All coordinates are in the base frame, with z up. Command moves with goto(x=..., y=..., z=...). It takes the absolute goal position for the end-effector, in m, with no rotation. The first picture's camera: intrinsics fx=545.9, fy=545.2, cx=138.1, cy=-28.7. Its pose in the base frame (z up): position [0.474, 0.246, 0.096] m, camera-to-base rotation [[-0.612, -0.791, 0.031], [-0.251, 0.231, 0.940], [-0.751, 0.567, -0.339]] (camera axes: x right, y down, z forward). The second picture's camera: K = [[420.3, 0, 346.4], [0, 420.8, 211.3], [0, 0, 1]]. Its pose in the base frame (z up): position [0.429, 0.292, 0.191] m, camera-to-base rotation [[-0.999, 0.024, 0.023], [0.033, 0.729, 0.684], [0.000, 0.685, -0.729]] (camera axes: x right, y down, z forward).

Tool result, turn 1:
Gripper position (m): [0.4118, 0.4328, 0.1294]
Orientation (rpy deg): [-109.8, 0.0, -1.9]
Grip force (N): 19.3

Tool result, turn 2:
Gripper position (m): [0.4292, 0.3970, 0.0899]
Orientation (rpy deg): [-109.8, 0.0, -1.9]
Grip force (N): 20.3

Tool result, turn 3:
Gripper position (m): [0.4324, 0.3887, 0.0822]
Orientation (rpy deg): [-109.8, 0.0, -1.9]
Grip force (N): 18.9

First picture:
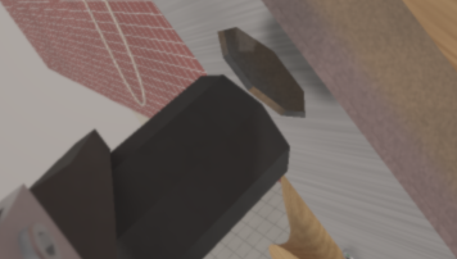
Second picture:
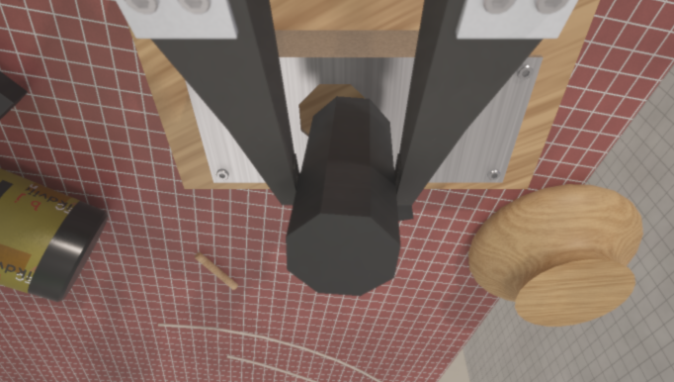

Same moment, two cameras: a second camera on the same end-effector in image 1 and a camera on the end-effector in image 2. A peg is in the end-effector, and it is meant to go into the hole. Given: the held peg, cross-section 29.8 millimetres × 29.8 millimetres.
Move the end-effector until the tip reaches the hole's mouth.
goto(x=0.4386, y=0.3891, z=0.0697)

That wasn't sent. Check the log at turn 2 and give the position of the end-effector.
[0.4292, 0.3970, 0.0899]
